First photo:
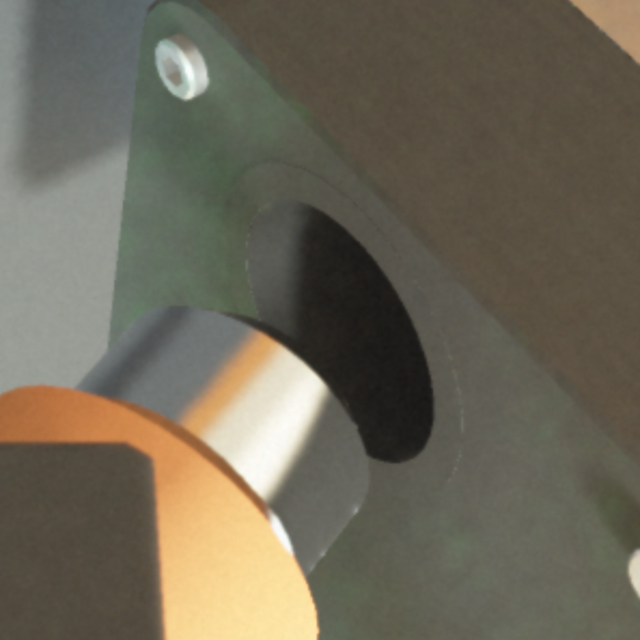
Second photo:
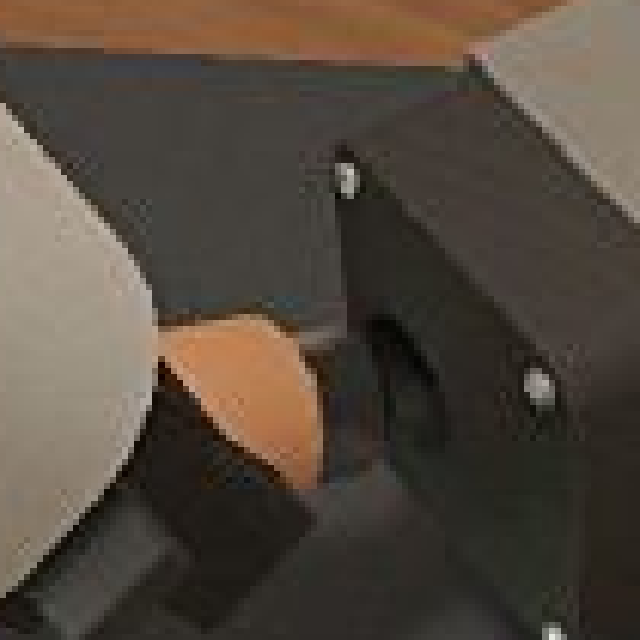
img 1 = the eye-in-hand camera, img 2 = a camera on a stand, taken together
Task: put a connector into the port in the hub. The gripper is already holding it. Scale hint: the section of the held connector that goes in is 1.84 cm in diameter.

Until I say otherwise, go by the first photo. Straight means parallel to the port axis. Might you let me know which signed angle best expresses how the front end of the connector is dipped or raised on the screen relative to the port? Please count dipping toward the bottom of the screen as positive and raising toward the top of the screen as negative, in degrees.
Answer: -18°
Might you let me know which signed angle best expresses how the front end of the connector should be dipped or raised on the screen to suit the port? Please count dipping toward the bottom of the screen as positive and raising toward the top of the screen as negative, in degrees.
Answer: +18°
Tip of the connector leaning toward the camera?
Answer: No
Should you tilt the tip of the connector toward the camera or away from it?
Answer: toward
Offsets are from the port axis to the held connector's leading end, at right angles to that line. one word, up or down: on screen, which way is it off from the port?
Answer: down
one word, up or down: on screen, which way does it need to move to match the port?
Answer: up
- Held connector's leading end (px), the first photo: (265, 389)
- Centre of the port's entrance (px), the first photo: (336, 332)
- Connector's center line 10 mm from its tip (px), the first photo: (178, 495)
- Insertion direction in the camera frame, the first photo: [0.84, -0.45, 0.30]
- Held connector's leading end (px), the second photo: (361, 398)
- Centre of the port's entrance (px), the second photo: (408, 380)
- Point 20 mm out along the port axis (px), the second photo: (266, 450)
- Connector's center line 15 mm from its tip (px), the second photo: (257, 418)
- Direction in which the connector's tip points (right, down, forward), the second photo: [0.80, -0.17, 0.57]
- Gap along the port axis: 6.6 mm
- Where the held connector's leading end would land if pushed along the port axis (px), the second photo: (407, 375)
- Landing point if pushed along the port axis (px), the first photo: (346, 344)
